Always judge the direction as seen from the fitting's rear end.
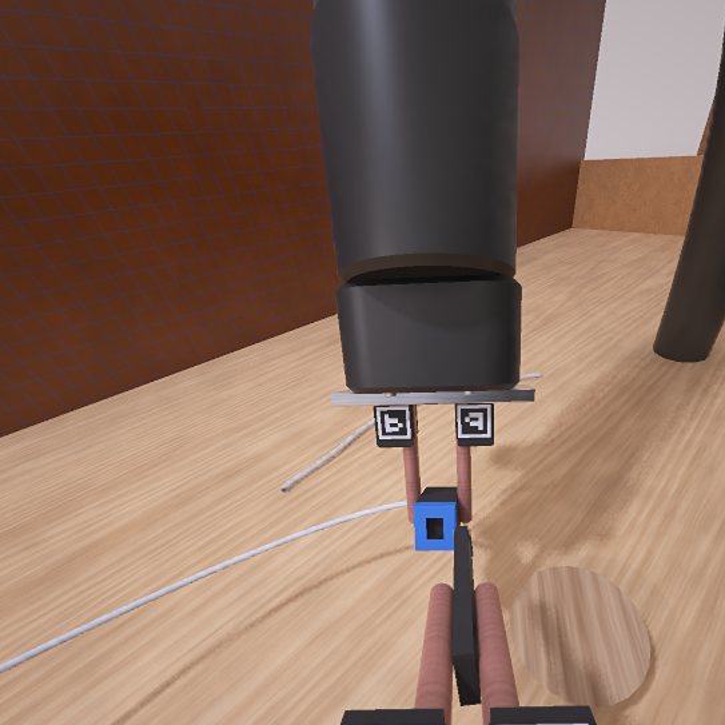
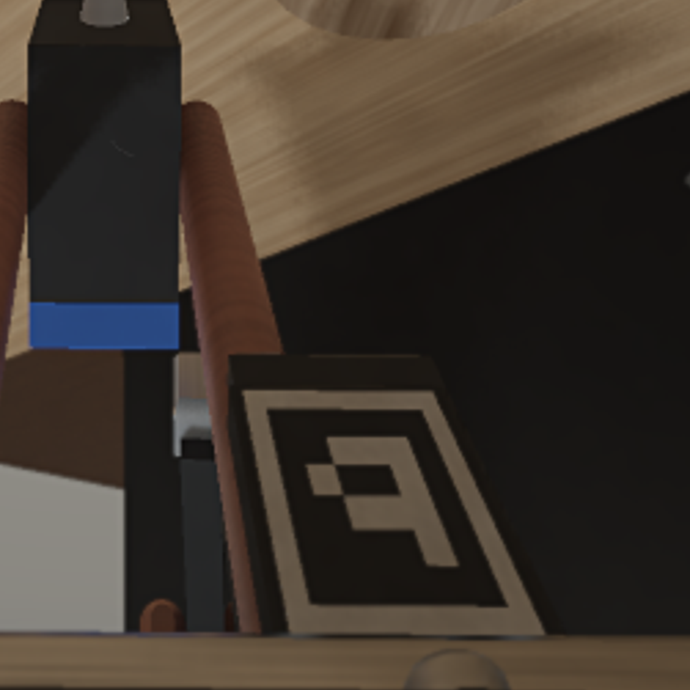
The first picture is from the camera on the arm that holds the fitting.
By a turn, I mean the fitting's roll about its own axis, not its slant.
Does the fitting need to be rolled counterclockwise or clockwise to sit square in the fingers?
clockwise

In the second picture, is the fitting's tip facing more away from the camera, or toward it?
toward

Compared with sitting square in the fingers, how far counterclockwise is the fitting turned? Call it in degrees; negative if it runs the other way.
6
